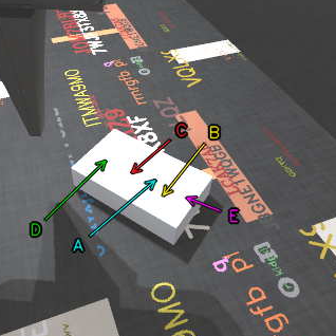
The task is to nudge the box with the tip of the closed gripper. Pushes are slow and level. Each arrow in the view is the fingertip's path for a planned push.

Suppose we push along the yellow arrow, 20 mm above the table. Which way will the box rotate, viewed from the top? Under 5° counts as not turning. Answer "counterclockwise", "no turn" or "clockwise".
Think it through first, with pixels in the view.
The push goes from [204, 143] to [163, 195].
In the view, it goes mostly down.
The center of mass is at [141, 181]. Projected to the push's height, it's at [141, 175].
The push's line passes right of the center of mass.
Pushing down, right of the center of mass, turns it clockwise.
Answer: clockwise
